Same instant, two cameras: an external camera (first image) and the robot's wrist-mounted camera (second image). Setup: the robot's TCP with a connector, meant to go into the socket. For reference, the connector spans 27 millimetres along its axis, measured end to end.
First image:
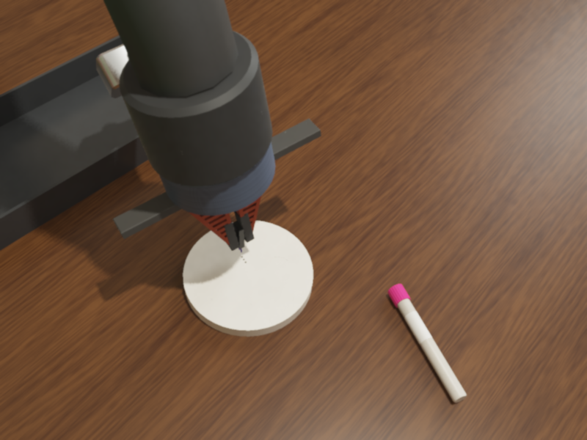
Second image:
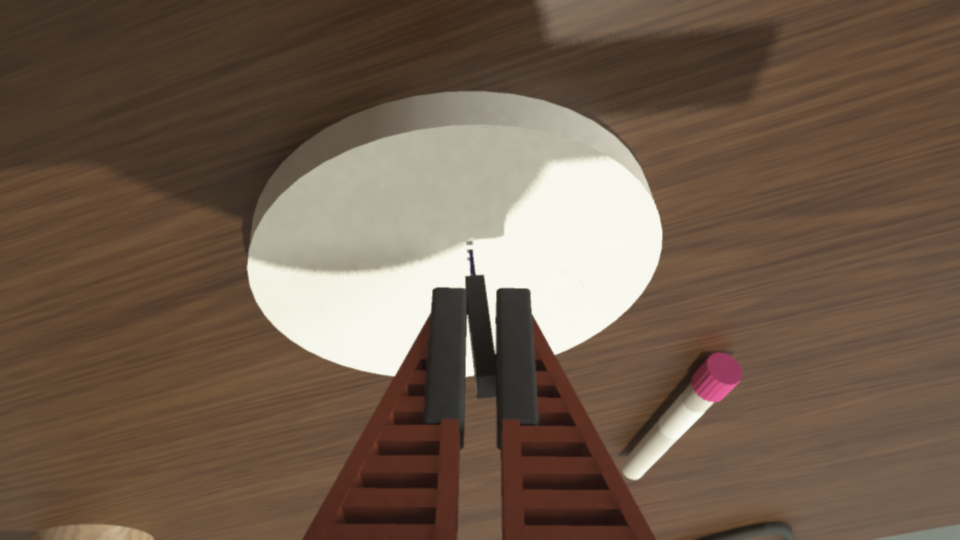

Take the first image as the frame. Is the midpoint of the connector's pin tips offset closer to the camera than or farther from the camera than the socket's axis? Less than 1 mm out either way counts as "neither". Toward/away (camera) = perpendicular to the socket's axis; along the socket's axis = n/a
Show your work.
The first image: tip at (239, 249), socket at (243, 259)
The second image: tip at (471, 259), socket at (469, 251)
Let g be the gap along the axis, d the offset away from the first image's camera, and s the offset to the right in the first image
s ≈ -2.6 mm
In the first image it looks 7.0 mm out along the axis: 0.55 g + 0.83 d = 7.0
In the second image it looks 1.6 mm out along the axis: 0.78 g - 0.53 d + 0.32 s = 1.6
Solving: g = 6.1 mm, d = 4.4 mm
Final answer: farther
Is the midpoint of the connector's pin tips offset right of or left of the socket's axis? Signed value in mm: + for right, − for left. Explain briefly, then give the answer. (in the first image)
Tip at (239, 249), socket at (243, 259)
Gap along the axis ≈ 6.1 mm
Pushed straight in, it lands at (239, 254)
Its miss has a component of 3.8 px left
Scale that way ≈ 1.47 px/mm
Offset = 3.8 / 1.47 = 2.6 mm
Final answer: -2.6
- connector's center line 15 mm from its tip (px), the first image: (238, 236)
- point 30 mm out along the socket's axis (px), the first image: (242, 233)
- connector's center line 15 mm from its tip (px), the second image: (479, 326)
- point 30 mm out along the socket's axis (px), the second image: (486, 384)
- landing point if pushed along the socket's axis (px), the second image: (468, 235)
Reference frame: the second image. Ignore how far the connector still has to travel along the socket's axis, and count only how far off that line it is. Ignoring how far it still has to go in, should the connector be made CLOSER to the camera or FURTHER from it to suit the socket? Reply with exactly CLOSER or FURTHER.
FURTHER
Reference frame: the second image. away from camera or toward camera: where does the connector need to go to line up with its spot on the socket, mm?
away from camera, 5.0 mm
